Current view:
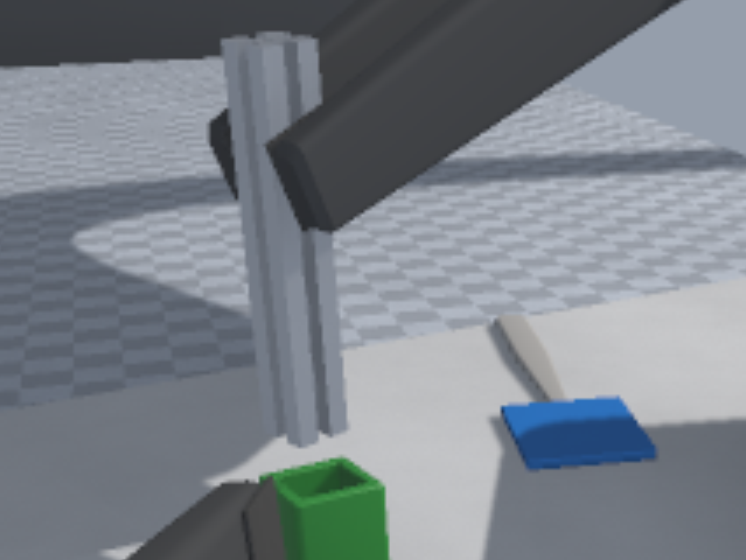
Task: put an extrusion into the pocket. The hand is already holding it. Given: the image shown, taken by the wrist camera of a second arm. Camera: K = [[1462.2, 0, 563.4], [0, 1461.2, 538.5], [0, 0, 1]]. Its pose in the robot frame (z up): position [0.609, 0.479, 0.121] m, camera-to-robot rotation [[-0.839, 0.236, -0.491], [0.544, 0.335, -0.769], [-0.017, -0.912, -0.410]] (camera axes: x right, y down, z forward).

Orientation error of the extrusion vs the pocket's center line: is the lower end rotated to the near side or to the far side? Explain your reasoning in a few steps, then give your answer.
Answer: If it were straight, the extrusion would be seen about 71° from end-on
It's seen about 66° from end-on
Its tail end leans 71 - 66 = 5° to the near side, so its lower end points to the far side
=> far side

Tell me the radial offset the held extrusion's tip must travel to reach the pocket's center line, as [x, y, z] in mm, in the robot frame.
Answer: [-1.7, 0.1, 0.0]

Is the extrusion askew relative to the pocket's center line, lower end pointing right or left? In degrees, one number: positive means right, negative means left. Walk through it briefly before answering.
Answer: Lower end at (306, 431)
50 mm back along its center line: (277, 133)
If it were straight, that would be at (277, 127)
The difference has a component of 0.1 px left
At about 6.59 px/mm, that's 0.1 / 6.59 = 0.0 mm
Its tail end leans asin(0.0 / 50) = 0° that way
=> 0

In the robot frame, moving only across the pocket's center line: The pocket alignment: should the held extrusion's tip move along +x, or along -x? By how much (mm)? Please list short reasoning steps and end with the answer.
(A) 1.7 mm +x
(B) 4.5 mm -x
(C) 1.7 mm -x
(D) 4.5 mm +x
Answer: Move right ≈ 1.6 mm, along [-0.93, 0.38, 0.00]
Move to the far side ≈ 0.6 mm, along [-0.38, -0.93, 0.00]
x: 1.6 × -0.93 + 0.6 × -0.38 = -1.7 mm
=> C

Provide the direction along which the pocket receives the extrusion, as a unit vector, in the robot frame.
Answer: [0.00, 0.00, -1.00]

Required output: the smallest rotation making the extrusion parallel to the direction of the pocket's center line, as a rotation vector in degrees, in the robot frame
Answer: [4, -2, 0]

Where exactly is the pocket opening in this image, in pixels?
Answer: (320, 479)

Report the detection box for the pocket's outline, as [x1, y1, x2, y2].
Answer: [275, 462, 366, 497]

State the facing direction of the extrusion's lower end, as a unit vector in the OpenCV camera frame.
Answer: [0.00, 0.88, 0.48]

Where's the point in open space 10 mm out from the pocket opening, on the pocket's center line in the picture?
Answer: (315, 424)

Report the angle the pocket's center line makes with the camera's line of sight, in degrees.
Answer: 69°

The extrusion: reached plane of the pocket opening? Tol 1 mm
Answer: no

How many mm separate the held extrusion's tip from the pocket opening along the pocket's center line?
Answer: 9.2 mm

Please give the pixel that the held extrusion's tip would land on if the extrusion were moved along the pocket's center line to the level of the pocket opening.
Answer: (311, 481)
